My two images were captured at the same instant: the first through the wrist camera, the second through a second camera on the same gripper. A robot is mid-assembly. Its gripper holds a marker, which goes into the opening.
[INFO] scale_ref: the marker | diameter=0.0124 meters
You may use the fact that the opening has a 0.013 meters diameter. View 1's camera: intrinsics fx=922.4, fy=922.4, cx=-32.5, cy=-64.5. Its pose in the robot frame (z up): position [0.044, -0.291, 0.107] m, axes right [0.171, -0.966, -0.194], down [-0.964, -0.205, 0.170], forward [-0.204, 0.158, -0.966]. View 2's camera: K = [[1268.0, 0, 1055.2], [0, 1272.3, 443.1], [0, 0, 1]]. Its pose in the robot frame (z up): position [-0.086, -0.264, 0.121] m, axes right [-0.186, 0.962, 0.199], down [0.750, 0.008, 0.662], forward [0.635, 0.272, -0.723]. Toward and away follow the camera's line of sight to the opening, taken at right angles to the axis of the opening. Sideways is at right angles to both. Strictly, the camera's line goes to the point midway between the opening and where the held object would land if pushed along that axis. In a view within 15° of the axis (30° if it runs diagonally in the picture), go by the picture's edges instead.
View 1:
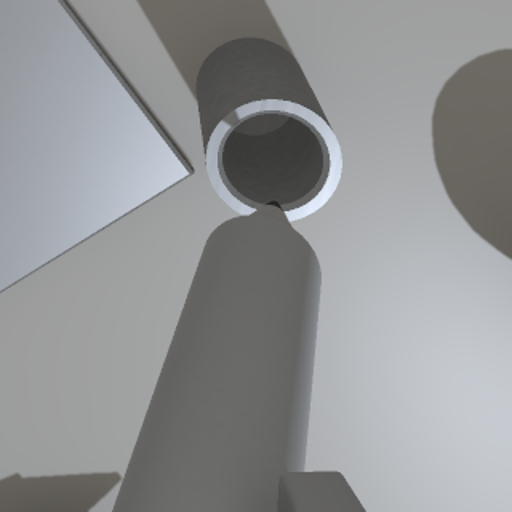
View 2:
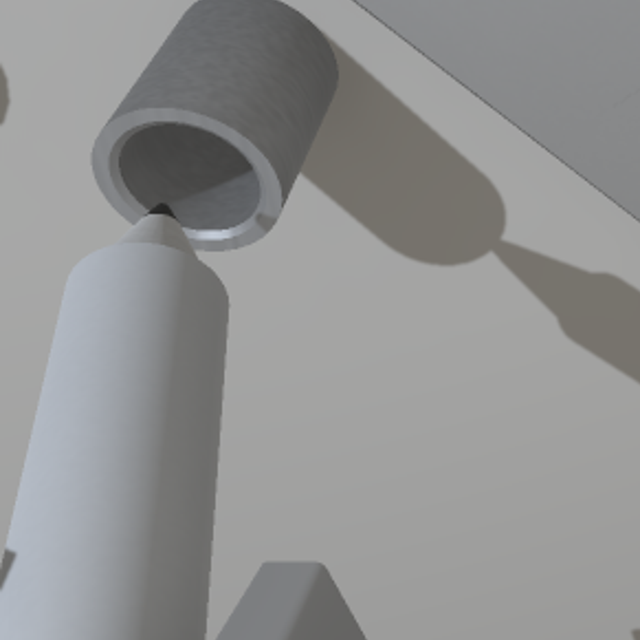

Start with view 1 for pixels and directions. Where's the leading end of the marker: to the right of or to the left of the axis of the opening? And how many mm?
1.4 mm left

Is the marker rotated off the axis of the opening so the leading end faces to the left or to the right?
Right

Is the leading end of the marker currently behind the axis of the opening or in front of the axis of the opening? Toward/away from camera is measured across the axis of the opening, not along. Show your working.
View 1: leading end at [274, 205], opening at [273, 161]
View 2: leading end at [163, 208], opening at [189, 182]
Let g be the gap along the axis, d the offset away from view 1's camera, and s the offset to the right in view 1
s ≈ -1.4 mm
In view 1 it looks 5.1 mm out along the axis: 0.4 g + 0.91 d + 0.01 s = 5.1
In view 2 it looks 3.5 mm out along the axis: 0.59 g - 0.4 d + 0.71 s = 3.5
Solving: g = 8.8 mm, d = 1.8 mm
=> Behind

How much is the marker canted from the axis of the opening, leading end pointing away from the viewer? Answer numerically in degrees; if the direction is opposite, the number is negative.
+4
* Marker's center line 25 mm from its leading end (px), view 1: [251, 308]
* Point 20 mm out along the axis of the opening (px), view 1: [295, 234]
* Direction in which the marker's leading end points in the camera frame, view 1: [0.39, -0.15, 0.91]
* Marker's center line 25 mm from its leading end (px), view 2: [141, 352]
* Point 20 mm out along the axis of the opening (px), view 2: [127, 290]
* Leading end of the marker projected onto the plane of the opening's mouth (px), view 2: [188, 164]
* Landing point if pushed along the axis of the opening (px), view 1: [266, 175]

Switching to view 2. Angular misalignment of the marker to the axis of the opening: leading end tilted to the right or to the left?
Left

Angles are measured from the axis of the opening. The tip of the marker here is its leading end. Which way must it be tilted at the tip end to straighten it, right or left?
right
